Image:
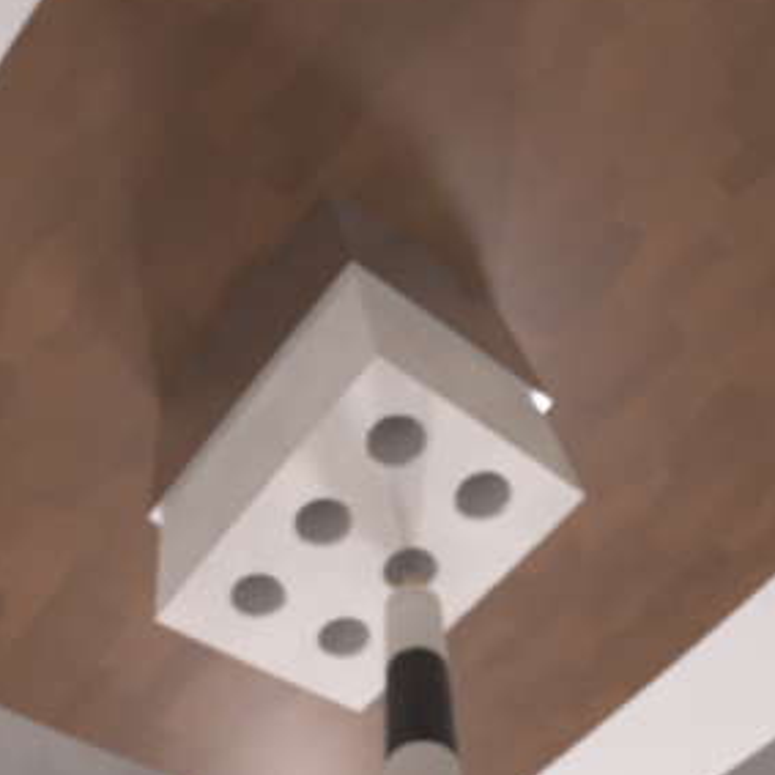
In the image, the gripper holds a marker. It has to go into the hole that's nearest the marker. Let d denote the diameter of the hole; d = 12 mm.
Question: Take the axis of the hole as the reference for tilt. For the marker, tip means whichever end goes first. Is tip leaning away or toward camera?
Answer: away
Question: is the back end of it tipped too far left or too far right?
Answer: left
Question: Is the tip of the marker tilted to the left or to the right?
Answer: The tip is tilted to the right.
